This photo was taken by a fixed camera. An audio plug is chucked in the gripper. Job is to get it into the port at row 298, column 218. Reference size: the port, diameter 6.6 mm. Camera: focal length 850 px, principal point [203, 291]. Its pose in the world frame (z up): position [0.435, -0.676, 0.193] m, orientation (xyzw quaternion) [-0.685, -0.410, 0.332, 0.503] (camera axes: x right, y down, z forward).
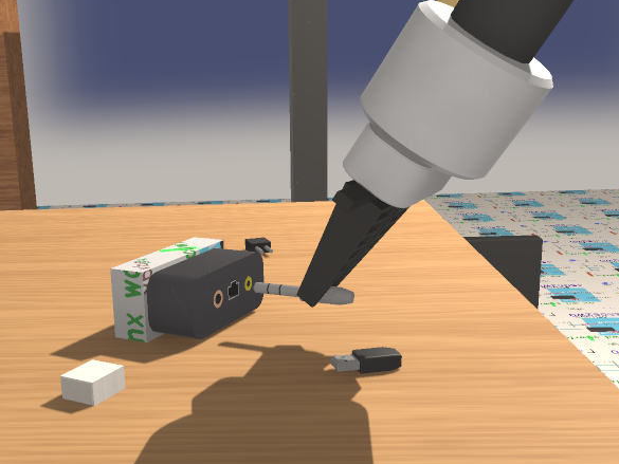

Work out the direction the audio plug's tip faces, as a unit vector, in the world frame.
[-0.81, -0.58, 0.01]
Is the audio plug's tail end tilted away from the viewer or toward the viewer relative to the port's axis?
Away
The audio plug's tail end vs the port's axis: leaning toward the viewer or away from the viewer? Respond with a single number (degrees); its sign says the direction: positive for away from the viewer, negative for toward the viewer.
3.8
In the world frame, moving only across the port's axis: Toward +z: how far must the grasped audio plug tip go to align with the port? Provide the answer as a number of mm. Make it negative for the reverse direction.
-6
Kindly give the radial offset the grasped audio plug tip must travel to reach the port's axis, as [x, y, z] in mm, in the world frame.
[6.3, -10.3, -6.3]
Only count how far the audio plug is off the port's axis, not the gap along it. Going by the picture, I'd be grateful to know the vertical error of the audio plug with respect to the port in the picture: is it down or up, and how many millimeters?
Up, 10 mm
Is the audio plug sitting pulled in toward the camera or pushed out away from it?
Pushed out away from the camera, 9 mm.
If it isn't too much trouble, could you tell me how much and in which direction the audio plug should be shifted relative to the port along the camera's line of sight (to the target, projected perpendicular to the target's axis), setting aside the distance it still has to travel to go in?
9 mm toward the camera
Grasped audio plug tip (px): [255, 287]
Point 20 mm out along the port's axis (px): [247, 302]
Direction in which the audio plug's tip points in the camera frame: [-0.88, -0.10, 0.46]
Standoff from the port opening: 19 mm
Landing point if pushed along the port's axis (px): [228, 283]
